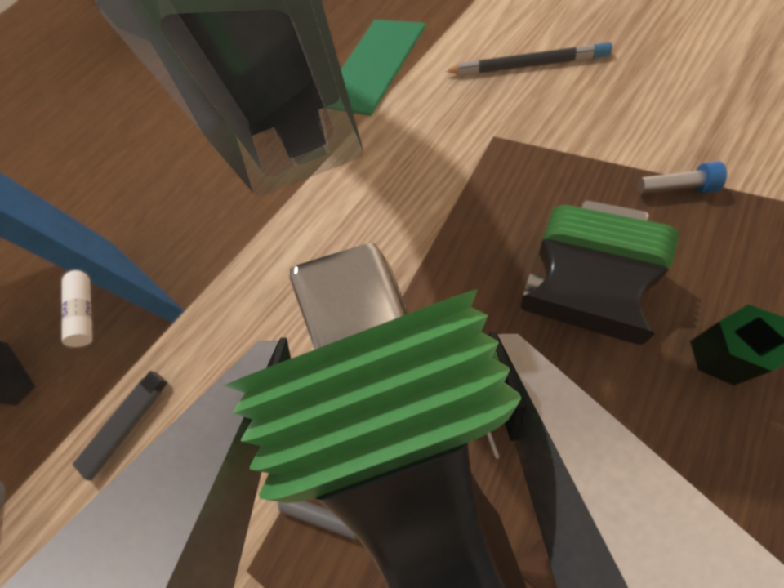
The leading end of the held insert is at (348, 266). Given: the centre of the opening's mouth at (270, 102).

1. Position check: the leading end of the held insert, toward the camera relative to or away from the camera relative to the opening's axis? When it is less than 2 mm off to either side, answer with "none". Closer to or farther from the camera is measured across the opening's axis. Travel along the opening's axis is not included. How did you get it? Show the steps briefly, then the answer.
Tip at (348, 266), opening at (270, 102)
Gap along the axis ≈ 20.0 mm
Pushed straight in, it lands at (317, 184)
Its miss has a component of 89.9 px away from the camera
Scale that way ≈ 3.93 px/mm
Offset = 89.9 / 3.93 = 22.9 mm
=> away
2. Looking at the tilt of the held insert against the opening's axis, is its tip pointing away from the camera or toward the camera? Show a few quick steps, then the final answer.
If it were straight, the held insert would be seen about 66° from end-on
It's seen about 78° from end-on
Its tail end leans 78 - 66 = 12° away from the camera, so its tip points toward the camera
=> toward
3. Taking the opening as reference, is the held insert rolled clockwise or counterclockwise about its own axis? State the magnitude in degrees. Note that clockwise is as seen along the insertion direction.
counterclockwise, 3°
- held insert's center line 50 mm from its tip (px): (442, 522)
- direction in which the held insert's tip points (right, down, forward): [-0.35, -0.93, 0.11]
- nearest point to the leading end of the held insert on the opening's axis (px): (308, 209)
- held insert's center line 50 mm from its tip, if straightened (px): (450, 545)
